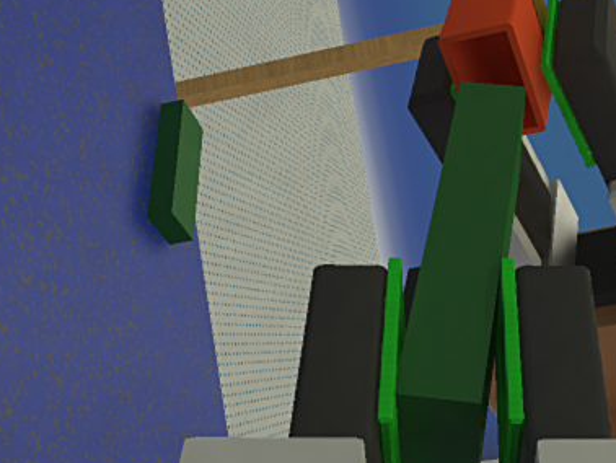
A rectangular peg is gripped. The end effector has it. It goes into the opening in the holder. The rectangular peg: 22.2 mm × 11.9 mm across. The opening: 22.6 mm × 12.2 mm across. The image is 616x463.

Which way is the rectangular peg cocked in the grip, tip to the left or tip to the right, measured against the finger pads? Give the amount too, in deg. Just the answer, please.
8° right

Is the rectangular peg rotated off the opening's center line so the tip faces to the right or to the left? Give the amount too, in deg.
2° left

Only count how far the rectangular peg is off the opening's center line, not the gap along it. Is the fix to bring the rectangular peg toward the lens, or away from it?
Toward the lens, 1.7 mm.

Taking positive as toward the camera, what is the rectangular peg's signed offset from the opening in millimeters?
-1.7 mm

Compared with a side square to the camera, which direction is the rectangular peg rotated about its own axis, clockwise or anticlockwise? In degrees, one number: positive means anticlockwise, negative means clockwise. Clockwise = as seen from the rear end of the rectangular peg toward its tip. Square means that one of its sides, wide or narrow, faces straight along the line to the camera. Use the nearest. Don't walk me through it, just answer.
6

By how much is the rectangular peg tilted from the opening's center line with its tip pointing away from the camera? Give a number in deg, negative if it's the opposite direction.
-1

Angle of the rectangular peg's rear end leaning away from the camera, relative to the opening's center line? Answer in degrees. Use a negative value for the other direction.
1

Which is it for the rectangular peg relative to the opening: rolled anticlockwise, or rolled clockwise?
Clockwise
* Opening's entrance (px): [493, 86]
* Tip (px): [491, 132]
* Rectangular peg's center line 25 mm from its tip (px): [475, 224]
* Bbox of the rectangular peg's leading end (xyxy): [459, 81, 525, 179]
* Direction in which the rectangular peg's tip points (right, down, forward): [0.14, -0.75, 0.64]
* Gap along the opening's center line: 12.2 mm
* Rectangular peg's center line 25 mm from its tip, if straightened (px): [471, 221]
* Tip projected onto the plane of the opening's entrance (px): [499, 95]
